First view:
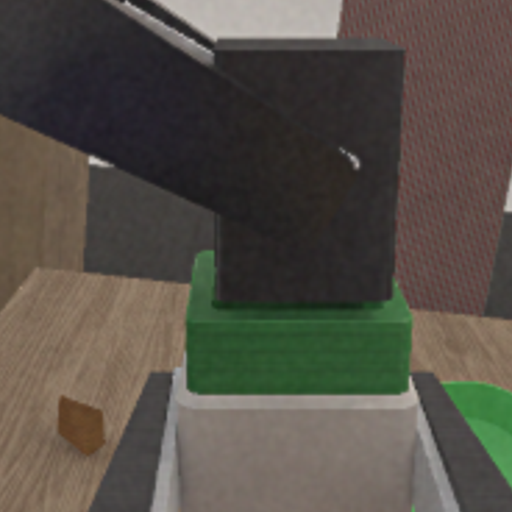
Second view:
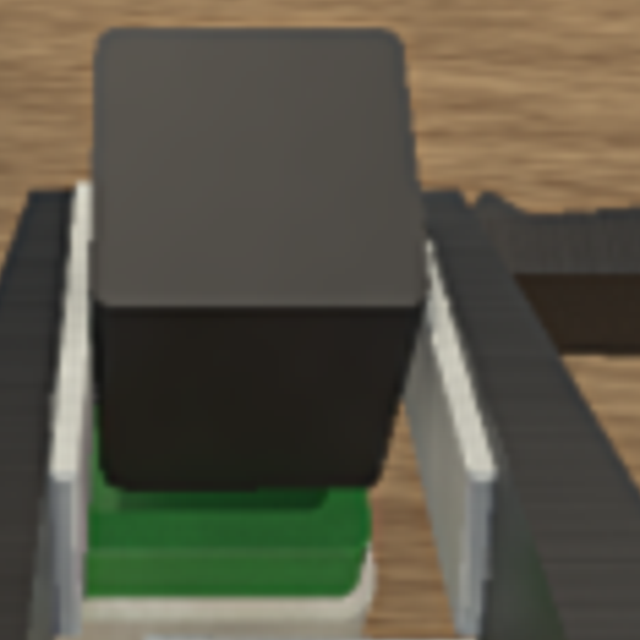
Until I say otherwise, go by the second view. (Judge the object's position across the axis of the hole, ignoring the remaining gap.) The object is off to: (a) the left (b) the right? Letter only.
b
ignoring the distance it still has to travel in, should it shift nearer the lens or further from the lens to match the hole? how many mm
nearer the lens, 1 mm
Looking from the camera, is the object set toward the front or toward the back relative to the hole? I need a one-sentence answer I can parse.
It is set toward the back.
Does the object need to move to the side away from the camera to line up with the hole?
No
